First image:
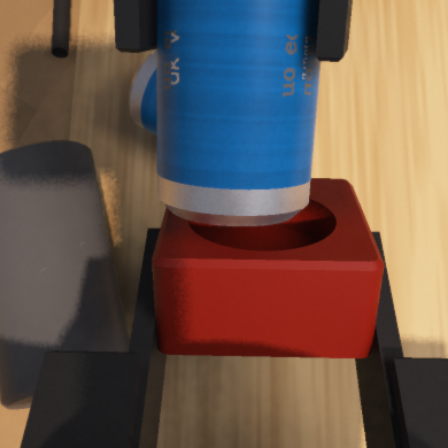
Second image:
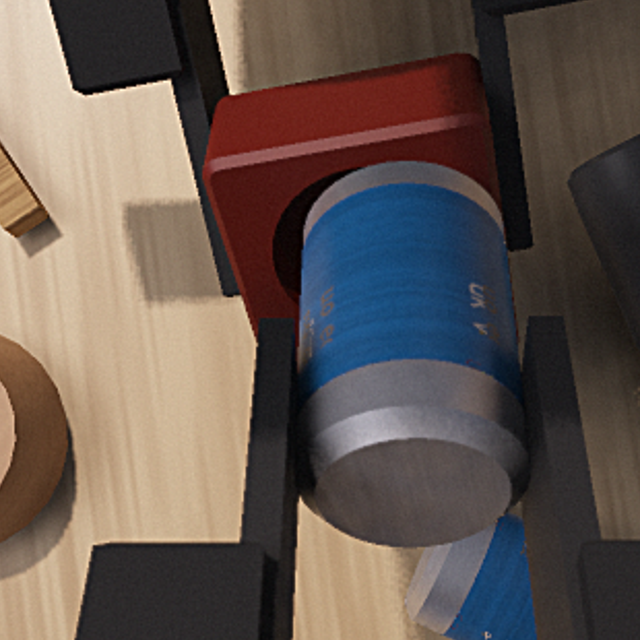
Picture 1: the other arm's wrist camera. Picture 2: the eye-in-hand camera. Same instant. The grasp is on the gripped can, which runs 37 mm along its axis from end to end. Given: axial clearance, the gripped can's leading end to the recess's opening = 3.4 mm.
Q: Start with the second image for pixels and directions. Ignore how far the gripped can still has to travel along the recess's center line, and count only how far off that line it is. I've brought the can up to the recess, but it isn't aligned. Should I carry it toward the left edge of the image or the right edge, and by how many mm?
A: The left edge, 3.7 mm
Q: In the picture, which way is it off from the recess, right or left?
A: right
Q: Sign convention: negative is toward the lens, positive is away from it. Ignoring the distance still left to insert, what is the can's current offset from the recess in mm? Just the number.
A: -5.9
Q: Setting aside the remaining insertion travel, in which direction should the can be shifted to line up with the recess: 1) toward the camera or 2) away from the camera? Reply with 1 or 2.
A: 2
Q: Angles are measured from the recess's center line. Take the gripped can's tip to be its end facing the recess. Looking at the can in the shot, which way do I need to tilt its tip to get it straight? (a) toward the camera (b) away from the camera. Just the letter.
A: b
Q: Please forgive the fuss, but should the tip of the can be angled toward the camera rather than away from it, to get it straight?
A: No
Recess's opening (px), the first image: [261, 217]
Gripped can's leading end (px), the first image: [232, 210]
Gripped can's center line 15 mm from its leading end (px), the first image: [236, 106]
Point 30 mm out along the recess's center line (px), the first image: [269, 14]
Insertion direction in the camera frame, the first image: [-0.01, 0.86, 0.50]
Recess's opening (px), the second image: [371, 254]
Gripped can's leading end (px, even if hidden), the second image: [402, 227]
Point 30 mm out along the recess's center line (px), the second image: [373, 425]
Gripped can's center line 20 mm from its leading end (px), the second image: [407, 361]
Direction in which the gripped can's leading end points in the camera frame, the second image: [0.00, -0.79, 0.61]
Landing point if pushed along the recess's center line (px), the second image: [402, 211]
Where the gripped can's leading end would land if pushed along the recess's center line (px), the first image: [232, 231]
